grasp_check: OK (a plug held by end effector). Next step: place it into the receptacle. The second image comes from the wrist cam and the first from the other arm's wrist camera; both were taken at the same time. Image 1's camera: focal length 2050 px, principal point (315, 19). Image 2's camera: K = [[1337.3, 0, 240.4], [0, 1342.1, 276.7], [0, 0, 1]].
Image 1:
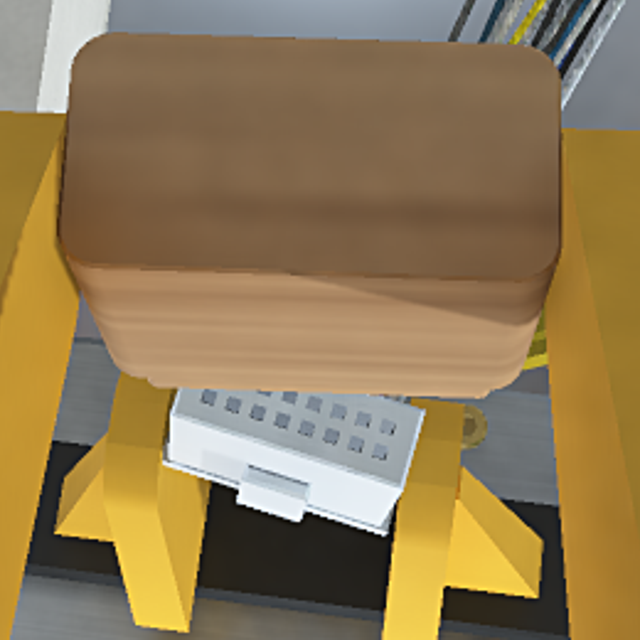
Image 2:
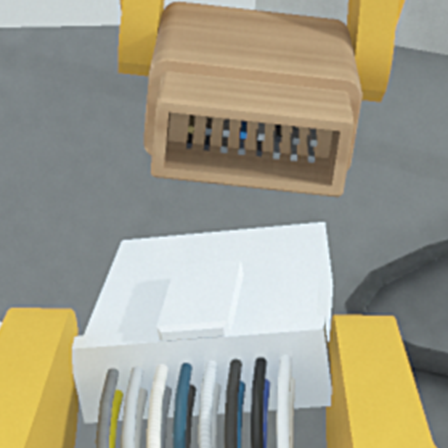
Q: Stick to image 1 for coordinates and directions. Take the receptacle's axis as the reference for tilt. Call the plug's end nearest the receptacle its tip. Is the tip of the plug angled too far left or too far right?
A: Too far right
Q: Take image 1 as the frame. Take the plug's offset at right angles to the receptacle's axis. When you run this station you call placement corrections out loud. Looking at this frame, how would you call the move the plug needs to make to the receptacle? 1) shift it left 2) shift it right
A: 2
